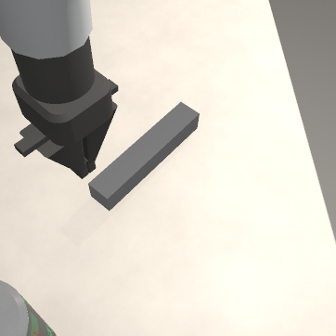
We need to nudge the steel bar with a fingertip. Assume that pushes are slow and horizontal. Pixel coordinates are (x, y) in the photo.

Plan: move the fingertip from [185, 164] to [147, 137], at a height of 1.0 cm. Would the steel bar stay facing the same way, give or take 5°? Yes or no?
No
